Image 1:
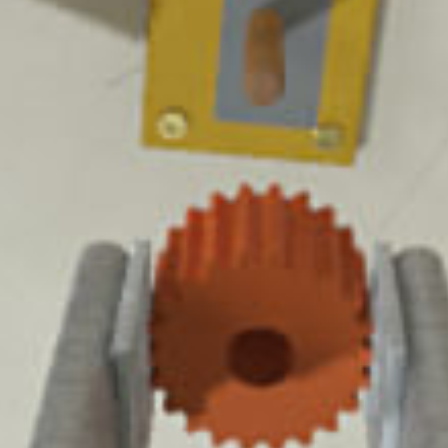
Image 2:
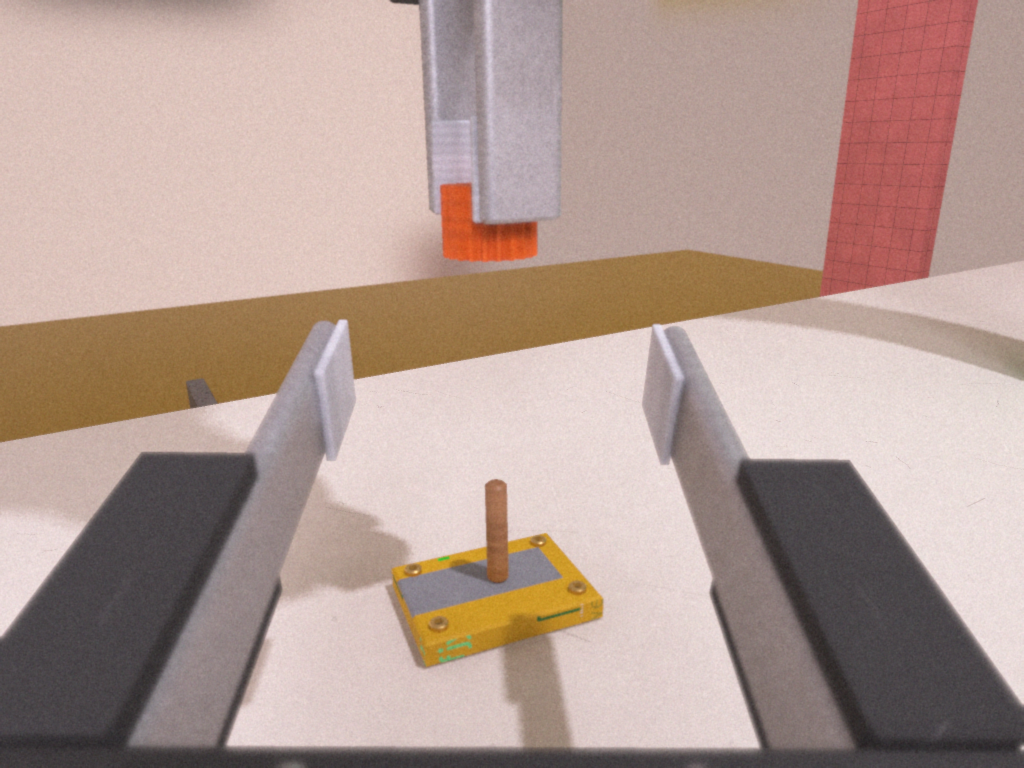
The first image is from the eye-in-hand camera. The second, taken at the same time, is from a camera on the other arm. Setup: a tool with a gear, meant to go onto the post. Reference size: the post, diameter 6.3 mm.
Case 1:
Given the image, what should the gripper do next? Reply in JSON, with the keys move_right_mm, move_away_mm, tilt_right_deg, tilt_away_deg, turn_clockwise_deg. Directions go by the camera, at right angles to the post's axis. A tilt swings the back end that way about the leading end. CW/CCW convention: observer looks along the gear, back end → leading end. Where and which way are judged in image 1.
{"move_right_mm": 0.0, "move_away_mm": 0.0, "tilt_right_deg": 0, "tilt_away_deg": 0, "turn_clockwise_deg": 0}
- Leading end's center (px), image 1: [261, 280]
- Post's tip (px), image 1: [263, 87]
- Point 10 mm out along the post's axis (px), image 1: [263, 111]
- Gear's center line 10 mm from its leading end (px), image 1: [260, 324]
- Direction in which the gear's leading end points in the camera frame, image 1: [-0.01, -0.51, 0.86]
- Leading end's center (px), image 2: [490, 254]
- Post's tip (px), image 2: [495, 482]
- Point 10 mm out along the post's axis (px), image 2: [495, 450]
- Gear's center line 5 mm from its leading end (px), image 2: [489, 234]
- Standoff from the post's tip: 6.35 cm
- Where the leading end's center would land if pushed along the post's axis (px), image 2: [495, 482]
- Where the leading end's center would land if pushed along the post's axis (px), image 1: [263, 87]
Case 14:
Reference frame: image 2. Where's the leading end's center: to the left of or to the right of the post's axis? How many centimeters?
0.00 cm
